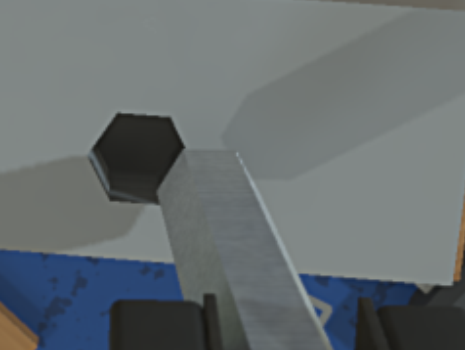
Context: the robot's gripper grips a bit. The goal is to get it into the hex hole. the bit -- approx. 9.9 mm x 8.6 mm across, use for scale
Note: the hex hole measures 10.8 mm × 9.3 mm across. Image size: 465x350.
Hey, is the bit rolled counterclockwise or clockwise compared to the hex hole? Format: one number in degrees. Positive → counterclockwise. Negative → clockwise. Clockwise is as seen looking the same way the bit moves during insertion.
4
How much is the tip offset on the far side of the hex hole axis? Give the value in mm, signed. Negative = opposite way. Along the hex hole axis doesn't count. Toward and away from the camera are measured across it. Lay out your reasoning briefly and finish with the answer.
Tip at (207, 189), hex hole at (139, 159)
Gap along the axis ≈ 5.7 mm
Pushed straight in, it lands at (202, 173)
Its miss has a component of 25.4 px away from the camera
Scale that way ≈ 9.54 px/mm
Offset = 25.4 / 9.54 = 2.7 mm
Answer: 2.7
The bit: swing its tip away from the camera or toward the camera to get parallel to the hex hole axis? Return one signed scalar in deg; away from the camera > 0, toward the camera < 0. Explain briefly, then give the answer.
Tip at (207, 189)
30 mm back along its center line: (251, 311)
If it were straight, that would be at (237, 302)
The difference has a component of 11.7 px away from the camera
At about 12.26 px/mm, that's 11.7 / 12.26 = 1.0 mm
Its tail end leans asin(1.0 / 30) = 2° that way, so its tip points toward the camera
Answer: 2
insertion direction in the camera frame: [0.06, -0.20, 0.98]
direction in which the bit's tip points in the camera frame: [0.02, -0.23, 0.97]
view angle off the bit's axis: 19 deg
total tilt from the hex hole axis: 3 deg
